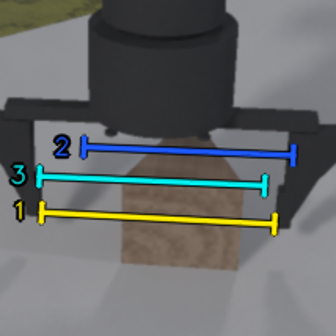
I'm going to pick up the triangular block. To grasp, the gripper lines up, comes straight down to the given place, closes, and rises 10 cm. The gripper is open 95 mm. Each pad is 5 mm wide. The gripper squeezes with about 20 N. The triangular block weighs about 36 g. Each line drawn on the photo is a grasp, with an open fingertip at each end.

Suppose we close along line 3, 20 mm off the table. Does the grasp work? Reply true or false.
true
